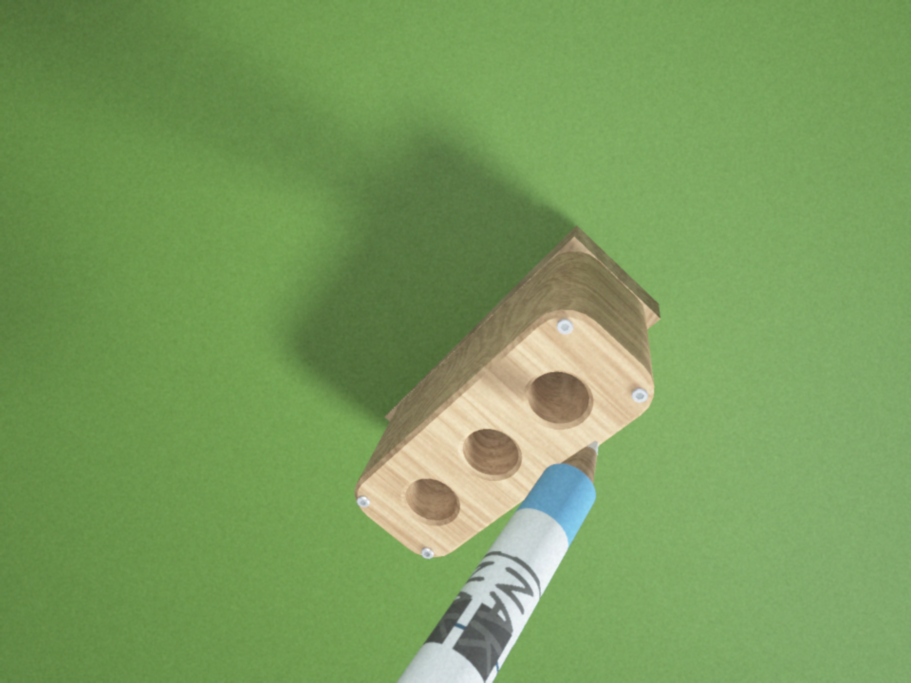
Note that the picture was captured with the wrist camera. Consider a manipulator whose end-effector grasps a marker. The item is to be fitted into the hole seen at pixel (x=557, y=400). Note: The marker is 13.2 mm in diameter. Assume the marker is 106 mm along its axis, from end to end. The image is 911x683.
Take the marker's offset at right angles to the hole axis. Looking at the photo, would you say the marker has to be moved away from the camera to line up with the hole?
No
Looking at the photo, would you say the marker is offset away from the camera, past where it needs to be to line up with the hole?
Yes
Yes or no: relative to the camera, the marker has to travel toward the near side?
Yes
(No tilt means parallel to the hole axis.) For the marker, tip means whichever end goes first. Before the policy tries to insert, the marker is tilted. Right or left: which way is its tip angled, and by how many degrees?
Right, 18.6 degrees
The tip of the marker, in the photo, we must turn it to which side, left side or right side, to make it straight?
left
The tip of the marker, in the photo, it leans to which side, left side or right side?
right
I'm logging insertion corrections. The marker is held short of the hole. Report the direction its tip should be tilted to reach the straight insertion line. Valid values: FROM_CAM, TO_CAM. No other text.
FROM_CAM
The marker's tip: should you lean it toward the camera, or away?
away
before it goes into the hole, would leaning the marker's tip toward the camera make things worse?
yes
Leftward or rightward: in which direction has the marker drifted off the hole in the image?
Rightward
